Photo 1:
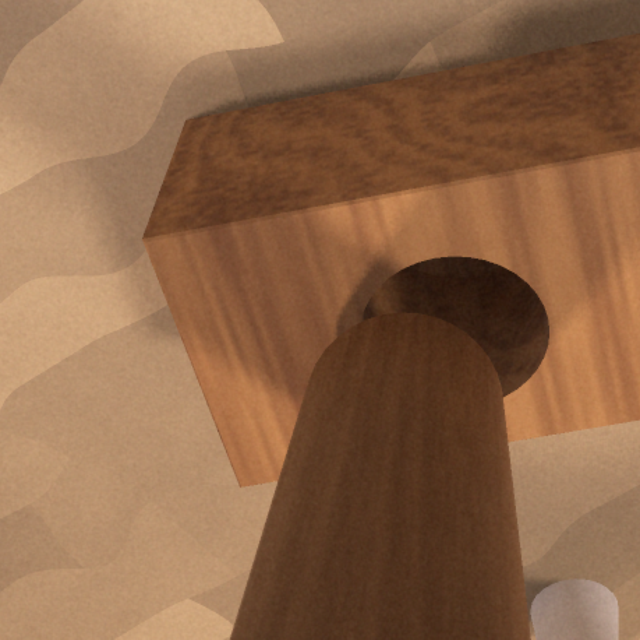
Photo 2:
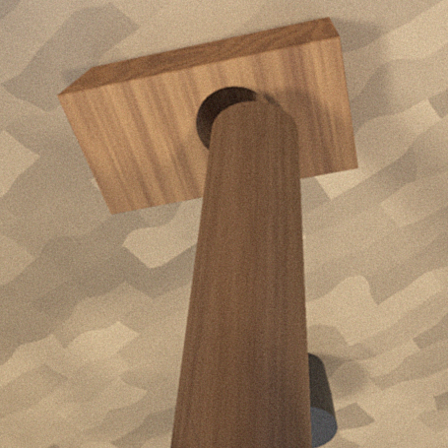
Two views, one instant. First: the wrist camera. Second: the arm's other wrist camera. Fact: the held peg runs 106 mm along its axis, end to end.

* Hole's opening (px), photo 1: (454, 335)
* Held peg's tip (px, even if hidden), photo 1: (404, 403)
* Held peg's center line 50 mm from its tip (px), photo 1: (387, 595)
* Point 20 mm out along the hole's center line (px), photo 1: (455, 435)
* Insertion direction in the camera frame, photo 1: [-0.02, -0.49, 0.87]
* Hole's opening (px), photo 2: (236, 125)
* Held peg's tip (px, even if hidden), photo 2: (255, 130)
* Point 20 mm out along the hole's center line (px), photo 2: (231, 151)
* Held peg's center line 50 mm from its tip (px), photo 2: (249, 277)
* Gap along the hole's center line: 1.08 cm
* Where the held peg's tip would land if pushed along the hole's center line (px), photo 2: (256, 117)
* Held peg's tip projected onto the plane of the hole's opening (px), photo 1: (407, 350)

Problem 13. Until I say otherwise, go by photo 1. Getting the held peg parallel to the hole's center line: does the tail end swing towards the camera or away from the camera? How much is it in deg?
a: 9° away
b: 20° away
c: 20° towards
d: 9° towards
b

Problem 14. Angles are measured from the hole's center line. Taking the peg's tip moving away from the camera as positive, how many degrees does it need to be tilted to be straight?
-20°

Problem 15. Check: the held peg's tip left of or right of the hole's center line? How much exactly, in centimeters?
Left, 0.65 cm

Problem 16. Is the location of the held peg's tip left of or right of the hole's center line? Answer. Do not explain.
Left

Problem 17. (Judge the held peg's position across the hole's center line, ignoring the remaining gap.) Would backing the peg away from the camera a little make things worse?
Yes

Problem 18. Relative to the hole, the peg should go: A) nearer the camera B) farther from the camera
A

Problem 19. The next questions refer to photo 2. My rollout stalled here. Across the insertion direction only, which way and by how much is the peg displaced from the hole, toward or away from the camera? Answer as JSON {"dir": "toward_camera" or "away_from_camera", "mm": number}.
{"dir": "toward_camera", "mm": 3.7}

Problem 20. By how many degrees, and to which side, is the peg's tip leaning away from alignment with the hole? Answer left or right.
3 degrees, left

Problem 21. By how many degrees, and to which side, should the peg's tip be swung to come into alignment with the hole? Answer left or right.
3 degrees, right
